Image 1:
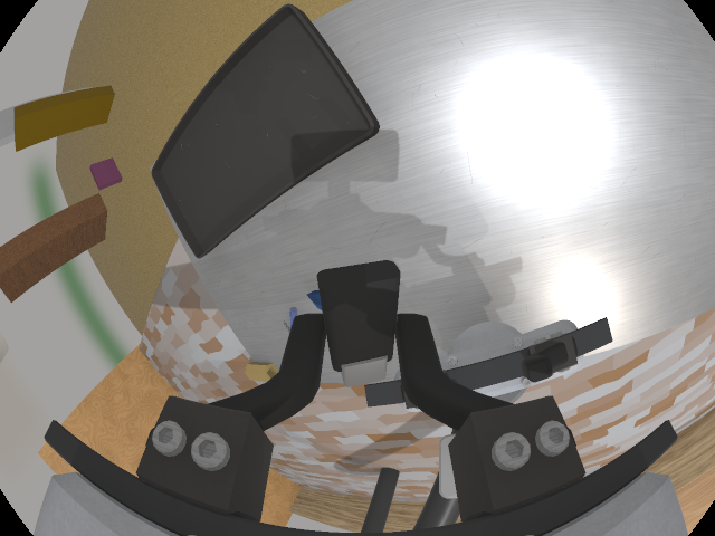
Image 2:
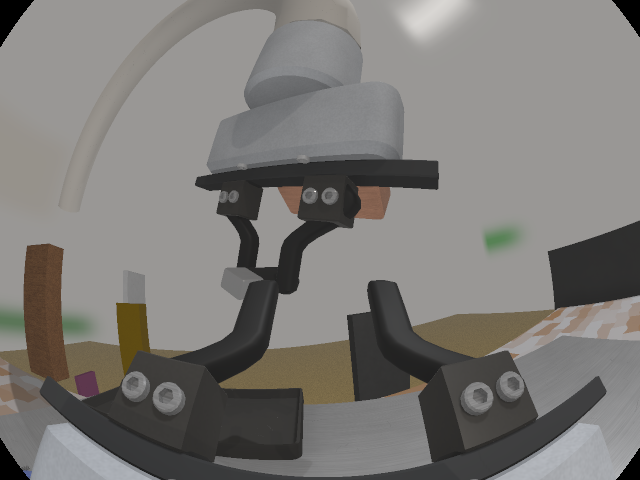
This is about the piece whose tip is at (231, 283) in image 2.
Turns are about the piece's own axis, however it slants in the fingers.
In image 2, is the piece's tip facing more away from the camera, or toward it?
toward
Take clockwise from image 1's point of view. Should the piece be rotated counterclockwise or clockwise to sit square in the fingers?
clockwise
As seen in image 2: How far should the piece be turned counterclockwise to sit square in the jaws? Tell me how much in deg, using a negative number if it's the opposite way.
14
